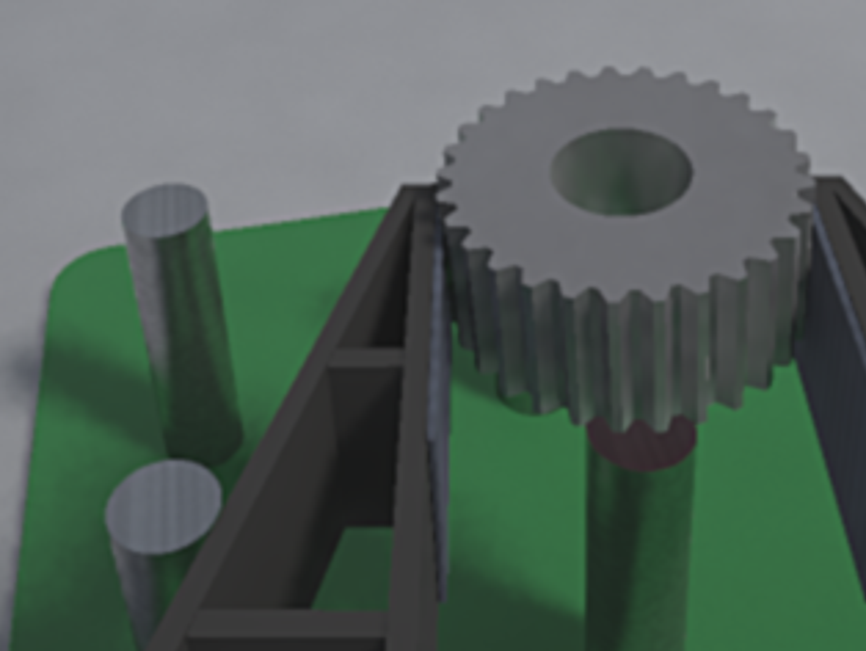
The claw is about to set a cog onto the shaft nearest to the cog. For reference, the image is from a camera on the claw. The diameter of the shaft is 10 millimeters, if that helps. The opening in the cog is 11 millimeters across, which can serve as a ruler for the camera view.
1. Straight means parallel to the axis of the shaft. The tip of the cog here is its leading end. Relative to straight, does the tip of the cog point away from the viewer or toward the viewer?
away
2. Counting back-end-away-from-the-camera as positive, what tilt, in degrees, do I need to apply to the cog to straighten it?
2.7 degrees
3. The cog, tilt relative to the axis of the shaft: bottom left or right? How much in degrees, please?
Right, 2.2°
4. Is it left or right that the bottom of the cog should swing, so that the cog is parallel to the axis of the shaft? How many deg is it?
Left, 2.2°
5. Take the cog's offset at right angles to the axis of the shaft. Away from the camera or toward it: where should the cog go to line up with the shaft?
Away from it
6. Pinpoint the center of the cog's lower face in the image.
(624, 293)
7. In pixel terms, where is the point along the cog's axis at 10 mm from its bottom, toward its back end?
(621, 199)
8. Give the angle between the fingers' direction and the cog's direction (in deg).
87.6°
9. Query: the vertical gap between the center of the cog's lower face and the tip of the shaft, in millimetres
18.2 mm
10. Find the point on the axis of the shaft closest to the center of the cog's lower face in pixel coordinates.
(645, 270)
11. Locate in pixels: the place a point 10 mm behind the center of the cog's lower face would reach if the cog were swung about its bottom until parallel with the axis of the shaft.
(626, 195)
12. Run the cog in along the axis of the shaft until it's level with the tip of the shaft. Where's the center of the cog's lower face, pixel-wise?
(621, 453)
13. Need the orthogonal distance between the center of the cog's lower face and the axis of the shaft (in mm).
3.6 mm
